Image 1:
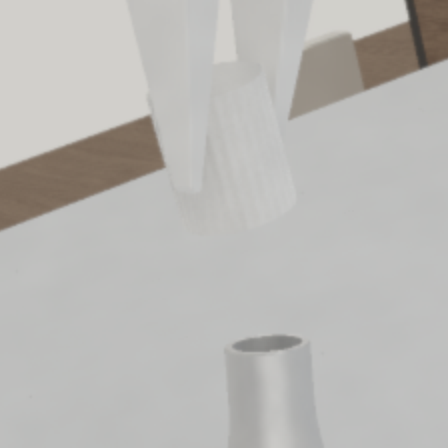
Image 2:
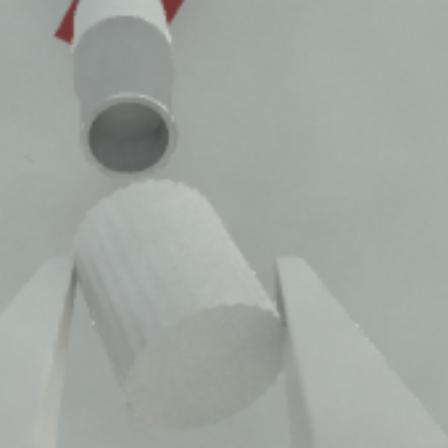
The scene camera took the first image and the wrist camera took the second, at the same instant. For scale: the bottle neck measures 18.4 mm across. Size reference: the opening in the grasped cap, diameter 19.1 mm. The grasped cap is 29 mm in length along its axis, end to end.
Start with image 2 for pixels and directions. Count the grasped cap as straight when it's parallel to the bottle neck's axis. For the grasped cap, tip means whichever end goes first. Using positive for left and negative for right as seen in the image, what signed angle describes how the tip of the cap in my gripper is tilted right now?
14°

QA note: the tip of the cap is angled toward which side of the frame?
Left

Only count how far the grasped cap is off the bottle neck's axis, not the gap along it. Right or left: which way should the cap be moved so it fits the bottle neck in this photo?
left

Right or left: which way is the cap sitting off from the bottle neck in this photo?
right

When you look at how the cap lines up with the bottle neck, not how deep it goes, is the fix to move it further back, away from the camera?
No

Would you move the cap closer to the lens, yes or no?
Yes

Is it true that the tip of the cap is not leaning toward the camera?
No
